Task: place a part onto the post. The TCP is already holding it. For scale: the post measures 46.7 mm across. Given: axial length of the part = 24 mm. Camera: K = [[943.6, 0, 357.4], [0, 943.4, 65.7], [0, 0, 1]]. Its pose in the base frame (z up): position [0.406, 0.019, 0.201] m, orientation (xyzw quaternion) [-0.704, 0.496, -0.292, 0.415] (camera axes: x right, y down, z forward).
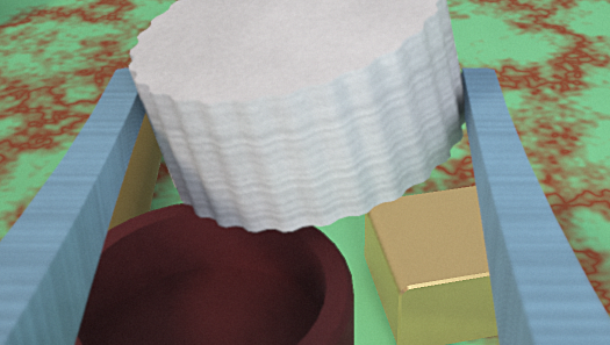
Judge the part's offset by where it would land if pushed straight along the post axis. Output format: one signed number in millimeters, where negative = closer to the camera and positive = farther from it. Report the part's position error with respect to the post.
28.0
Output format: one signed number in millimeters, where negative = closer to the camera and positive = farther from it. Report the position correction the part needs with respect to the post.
-28.0
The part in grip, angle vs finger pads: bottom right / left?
Right
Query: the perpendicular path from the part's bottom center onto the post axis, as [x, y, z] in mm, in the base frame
[-34.3, 5.8, 0.0]
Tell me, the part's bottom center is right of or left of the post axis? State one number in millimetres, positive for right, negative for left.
20.6
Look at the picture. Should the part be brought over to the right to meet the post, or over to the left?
left
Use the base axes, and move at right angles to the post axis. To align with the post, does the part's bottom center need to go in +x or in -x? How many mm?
-x, 34.3 mm
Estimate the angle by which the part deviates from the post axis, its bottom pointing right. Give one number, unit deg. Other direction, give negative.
12
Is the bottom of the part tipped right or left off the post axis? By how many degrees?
Right, 12°
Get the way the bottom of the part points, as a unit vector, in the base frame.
[0.07, -0.21, -0.98]
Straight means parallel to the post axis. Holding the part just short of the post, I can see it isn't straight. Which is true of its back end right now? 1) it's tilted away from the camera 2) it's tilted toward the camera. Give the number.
1
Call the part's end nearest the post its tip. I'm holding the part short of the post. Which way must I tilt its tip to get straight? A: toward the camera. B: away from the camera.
B
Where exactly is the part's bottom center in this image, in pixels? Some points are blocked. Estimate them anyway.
(318, 133)
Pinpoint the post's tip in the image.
(201, 288)
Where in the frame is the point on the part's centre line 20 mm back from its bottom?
(290, 34)
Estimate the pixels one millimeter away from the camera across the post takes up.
4.5
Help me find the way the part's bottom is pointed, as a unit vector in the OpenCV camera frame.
[0.22, 0.86, 0.47]
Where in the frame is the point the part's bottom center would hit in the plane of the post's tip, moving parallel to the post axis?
(319, 172)
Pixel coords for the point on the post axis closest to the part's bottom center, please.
(196, 245)
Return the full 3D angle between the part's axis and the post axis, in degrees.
13°
